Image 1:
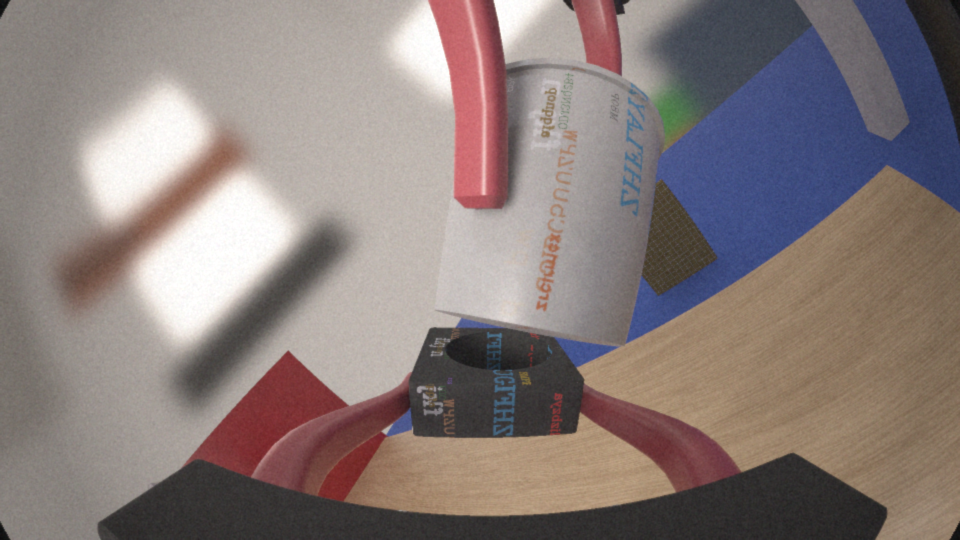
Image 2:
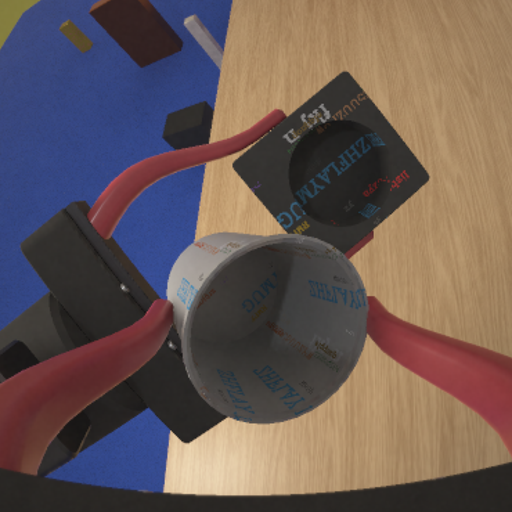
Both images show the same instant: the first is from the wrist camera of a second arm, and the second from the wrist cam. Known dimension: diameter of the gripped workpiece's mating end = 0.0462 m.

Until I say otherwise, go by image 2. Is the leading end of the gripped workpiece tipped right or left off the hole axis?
Left
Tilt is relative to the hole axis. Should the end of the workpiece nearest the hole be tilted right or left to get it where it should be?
right
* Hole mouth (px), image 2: (342, 173)
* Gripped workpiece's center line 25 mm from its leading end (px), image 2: (246, 306)
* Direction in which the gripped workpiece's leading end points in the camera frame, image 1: [-0.21, 0.96, -0.17]
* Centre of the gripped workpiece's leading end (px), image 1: (528, 330)
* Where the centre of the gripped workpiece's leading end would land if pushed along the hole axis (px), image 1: (522, 434)
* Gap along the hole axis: 30.3 mm
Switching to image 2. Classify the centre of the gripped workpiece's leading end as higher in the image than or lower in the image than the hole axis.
Lower
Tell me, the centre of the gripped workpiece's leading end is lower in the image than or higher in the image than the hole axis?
Lower
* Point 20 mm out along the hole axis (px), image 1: (499, 305)
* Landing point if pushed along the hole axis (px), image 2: (228, 270)
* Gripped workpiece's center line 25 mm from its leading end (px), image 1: (546, 231)
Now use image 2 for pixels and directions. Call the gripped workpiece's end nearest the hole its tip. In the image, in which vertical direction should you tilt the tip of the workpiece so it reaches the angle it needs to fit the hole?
Up
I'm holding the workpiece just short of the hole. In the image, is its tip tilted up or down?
Down
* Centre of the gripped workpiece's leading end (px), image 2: (224, 289)
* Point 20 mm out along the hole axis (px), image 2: (351, 175)
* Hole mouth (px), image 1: (498, 348)
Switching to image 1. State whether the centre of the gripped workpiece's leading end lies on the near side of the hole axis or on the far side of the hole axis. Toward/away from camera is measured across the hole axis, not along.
Near side
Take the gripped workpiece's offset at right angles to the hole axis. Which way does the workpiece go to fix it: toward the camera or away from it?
Away from the camera, 67.4 mm.
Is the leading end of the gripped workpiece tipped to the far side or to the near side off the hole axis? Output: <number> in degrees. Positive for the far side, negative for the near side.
-19
